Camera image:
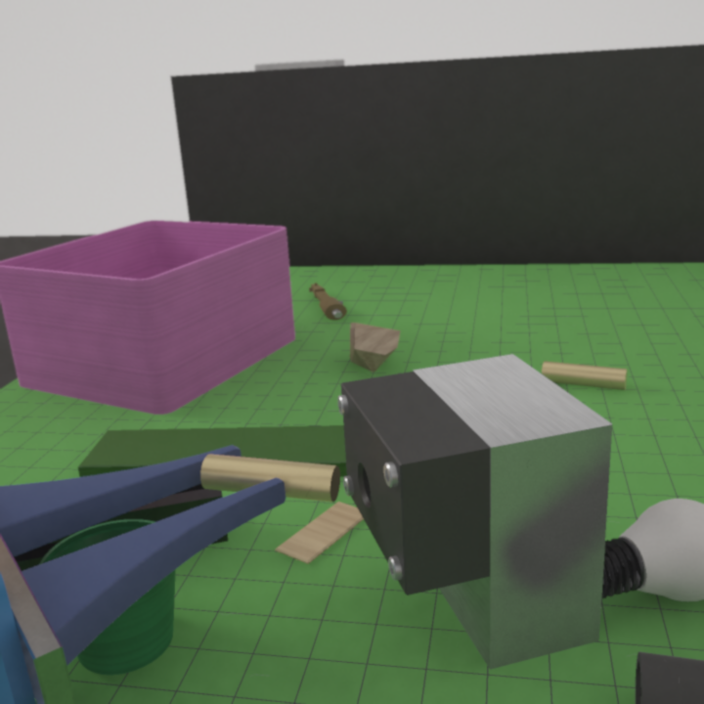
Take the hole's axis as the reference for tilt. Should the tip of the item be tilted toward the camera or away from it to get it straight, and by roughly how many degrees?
Away from the camera, 27.0°
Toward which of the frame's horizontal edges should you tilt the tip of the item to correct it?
Toward the top edge
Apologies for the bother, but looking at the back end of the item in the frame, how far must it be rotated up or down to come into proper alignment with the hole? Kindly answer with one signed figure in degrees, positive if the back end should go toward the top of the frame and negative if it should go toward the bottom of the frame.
-15.7°
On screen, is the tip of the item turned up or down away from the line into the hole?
down
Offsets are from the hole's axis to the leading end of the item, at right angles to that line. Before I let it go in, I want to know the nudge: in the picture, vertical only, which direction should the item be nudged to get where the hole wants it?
Down
